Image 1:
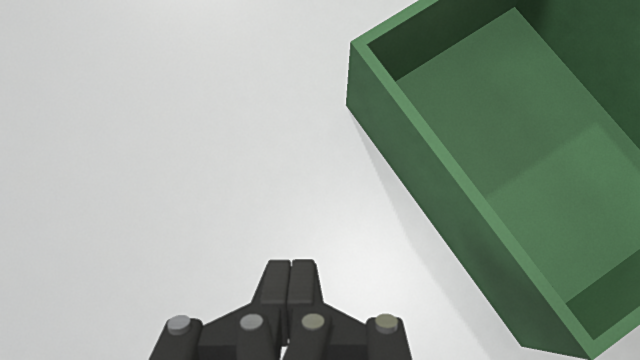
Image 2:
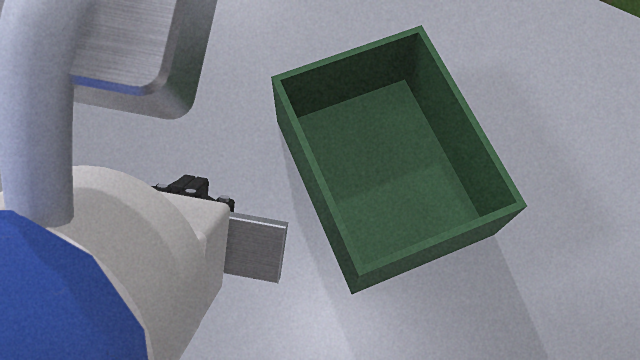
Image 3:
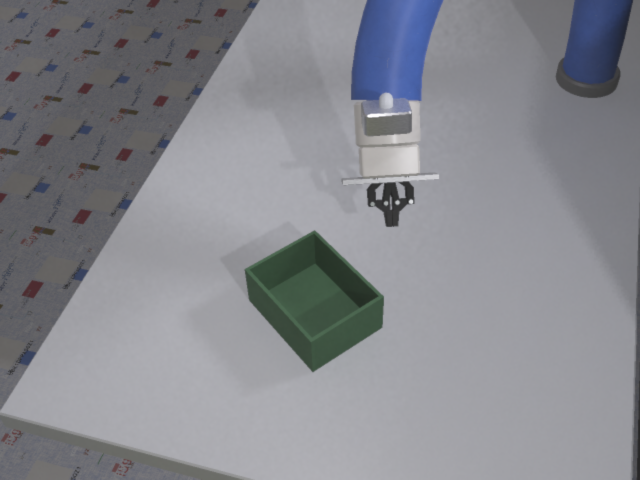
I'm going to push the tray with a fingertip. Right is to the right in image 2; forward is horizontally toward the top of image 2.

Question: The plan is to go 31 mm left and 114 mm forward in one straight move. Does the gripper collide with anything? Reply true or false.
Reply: false
